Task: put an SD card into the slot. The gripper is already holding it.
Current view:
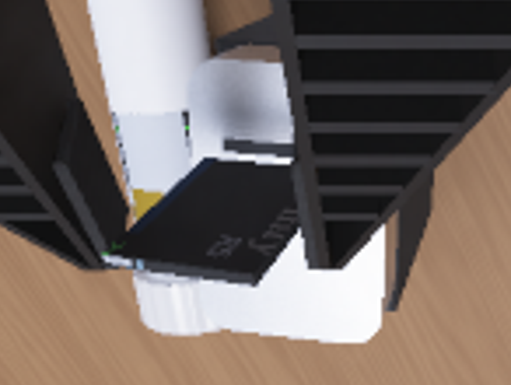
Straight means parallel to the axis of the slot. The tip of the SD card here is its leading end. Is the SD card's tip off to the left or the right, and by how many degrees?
The right, 9.1°
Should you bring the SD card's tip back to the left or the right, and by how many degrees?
The left, 9.1°
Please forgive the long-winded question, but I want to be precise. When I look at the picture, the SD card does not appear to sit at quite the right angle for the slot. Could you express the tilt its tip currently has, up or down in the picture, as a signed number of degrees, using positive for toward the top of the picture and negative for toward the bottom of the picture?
+11.1°
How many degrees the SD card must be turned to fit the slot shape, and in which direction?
3.4° clockwise
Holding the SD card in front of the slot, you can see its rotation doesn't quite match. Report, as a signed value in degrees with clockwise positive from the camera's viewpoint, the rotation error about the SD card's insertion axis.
-3.4 degrees
